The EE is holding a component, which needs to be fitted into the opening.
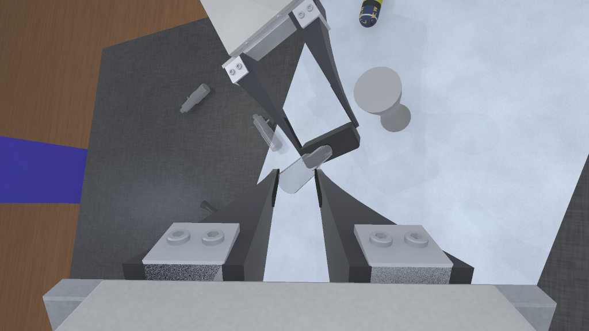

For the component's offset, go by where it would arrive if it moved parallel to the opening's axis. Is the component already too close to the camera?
Yes
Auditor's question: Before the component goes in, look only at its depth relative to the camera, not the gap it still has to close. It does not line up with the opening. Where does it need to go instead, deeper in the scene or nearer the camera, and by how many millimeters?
Deeper in the scene, 9.3 mm
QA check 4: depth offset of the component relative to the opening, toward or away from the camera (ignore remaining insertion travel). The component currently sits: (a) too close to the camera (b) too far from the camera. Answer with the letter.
a
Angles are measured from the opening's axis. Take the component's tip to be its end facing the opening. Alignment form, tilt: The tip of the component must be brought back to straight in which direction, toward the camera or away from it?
The tip must be brought back 10° away from the camera.
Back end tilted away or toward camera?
away
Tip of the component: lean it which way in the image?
Left
